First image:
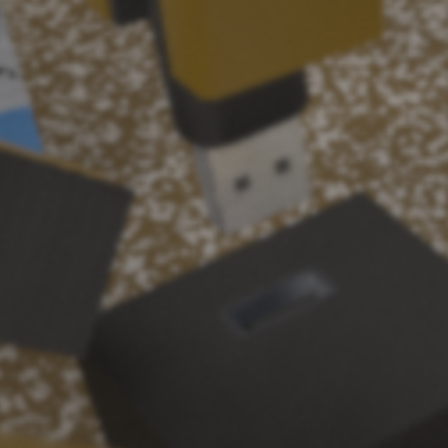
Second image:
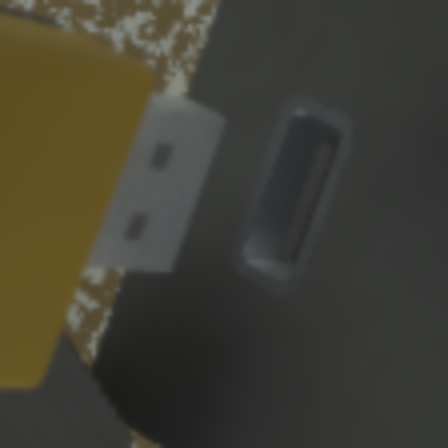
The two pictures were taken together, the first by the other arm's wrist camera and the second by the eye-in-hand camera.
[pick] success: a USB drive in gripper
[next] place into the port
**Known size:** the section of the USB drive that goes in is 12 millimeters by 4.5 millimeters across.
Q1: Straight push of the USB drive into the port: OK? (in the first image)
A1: Yes. It's lined up and straight, so push it straight in.
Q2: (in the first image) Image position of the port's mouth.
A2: (278, 301)
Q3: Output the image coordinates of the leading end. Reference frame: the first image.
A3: (260, 209)
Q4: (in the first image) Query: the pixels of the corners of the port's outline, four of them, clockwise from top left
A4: (225, 312), (310, 272), (331, 291), (245, 332)
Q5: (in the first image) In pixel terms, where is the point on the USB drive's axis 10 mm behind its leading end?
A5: (246, 132)
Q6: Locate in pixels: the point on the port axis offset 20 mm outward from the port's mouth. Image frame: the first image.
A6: (251, 161)
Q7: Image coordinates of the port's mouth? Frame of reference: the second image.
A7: (291, 196)
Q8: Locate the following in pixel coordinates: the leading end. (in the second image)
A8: (178, 185)
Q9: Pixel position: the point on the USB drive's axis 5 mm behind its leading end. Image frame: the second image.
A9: (133, 180)
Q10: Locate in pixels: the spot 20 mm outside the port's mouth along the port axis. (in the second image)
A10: (120, 177)
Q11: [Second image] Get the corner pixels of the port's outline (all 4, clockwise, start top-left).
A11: (296, 108), (344, 131), (287, 284), (240, 258)
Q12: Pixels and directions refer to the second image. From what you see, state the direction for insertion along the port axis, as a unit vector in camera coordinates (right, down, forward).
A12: [0.67, -0.02, 0.74]
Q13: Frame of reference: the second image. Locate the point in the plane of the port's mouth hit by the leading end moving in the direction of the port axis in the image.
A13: (292, 198)
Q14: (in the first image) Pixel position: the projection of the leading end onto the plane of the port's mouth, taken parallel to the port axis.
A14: (278, 302)
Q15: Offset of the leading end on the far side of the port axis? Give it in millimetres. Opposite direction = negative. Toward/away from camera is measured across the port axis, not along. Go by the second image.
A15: 0
